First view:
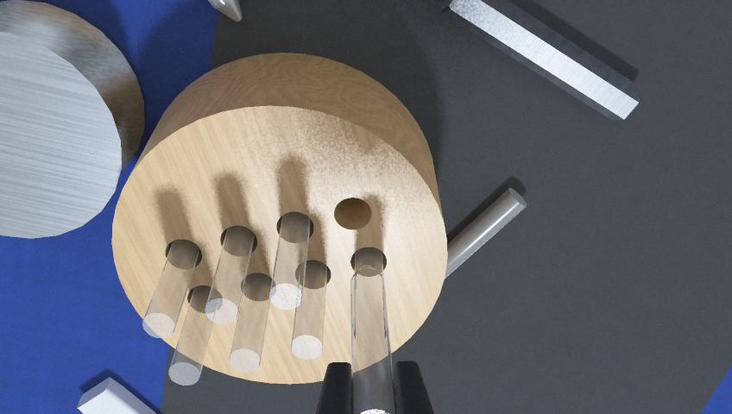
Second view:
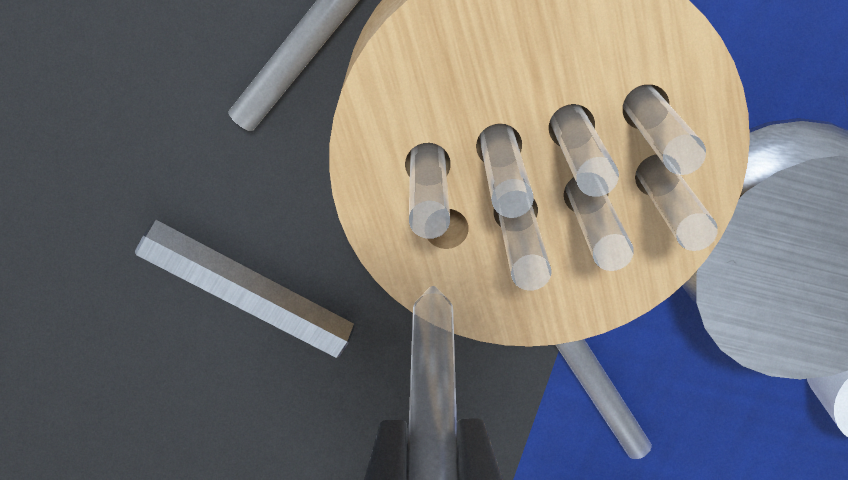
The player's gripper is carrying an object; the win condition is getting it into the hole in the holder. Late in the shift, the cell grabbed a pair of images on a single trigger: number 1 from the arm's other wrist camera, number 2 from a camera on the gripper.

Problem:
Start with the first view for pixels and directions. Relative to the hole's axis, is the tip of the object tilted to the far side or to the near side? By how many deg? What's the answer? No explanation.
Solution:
6° to the far side
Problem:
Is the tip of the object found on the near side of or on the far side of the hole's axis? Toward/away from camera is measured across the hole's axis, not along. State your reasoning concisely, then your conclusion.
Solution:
The first view: tip at [366, 268], hole at [352, 214]
The second view: tip at [433, 290], hole at [446, 228]
Let g be the gap along the axis, d the offset away from the first view's camera, and s the offset to the right in the first view
s ≈ 3.5 mm
In the first view it looks 13.0 mm out along the axis: 0.52 g + 0.86 d - 0.01 s = 13.0
In the second view it looks 12.3 mm out along the axis: 0.41 g - 0.91 d - 0.07 s = 12.3
Solving: g = 27.4 mm, d = -1.4 mm
=> Near side
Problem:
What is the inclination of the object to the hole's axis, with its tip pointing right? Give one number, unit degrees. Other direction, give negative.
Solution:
-1
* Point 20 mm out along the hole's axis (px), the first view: [352, 255]
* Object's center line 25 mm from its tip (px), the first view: [369, 326]
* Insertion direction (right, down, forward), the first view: [0.00, -0.51, 0.86]
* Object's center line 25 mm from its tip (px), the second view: [432, 367]
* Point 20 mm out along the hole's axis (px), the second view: [449, 267]
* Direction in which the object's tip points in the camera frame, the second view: [0.02, -0.51, 0.86]
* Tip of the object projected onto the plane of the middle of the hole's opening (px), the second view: [431, 234]
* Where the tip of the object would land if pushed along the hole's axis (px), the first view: [365, 209]
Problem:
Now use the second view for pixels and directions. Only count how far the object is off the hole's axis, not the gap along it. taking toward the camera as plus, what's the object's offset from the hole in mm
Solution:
-1.2 mm
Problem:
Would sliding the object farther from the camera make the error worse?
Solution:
Yes
